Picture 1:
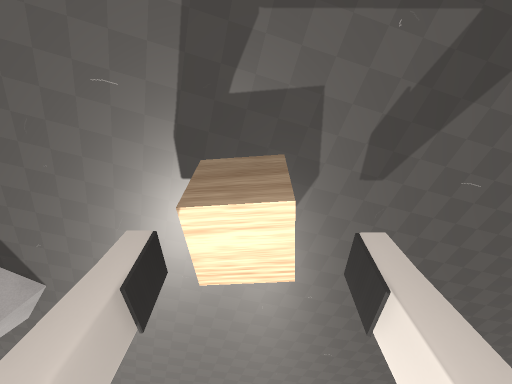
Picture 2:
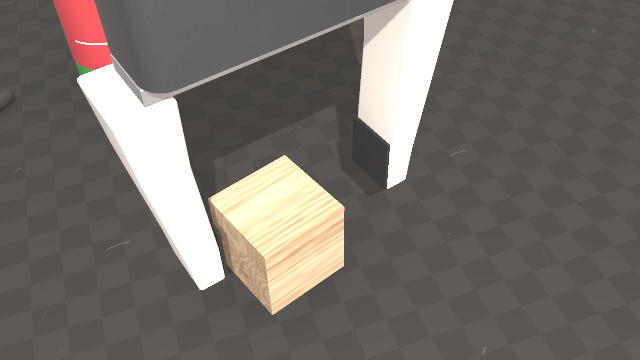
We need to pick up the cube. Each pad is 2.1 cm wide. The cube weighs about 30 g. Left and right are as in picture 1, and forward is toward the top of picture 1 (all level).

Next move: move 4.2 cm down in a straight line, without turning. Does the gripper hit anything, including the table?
Yes
